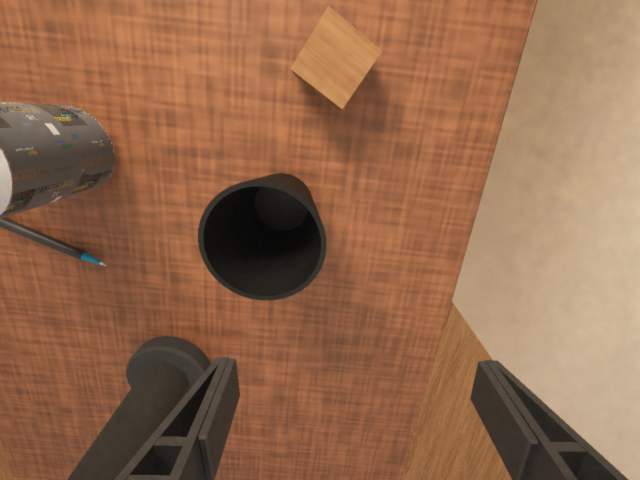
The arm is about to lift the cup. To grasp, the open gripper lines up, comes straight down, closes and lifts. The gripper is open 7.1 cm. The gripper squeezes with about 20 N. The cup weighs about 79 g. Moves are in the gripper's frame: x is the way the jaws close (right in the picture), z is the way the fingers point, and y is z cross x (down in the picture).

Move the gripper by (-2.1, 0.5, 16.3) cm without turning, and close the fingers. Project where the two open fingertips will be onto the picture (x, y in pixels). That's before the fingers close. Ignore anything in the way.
(264, 224) and (355, 225)

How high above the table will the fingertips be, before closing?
5.7 cm

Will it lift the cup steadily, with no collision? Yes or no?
Yes

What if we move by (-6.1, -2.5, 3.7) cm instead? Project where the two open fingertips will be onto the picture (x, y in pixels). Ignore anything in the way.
(98, 250) and (281, 252)

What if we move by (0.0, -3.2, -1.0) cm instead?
(216, 301) and (514, 303)

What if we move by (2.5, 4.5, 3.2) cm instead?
(320, 404) and (481, 406)

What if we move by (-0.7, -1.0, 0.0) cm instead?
(211, 350) and (455, 352)

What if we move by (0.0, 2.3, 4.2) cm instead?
(266, 347) and (424, 348)

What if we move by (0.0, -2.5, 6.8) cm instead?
(269, 226) and (420, 227)

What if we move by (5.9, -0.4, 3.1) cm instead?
(410, 311) and (595, 313)
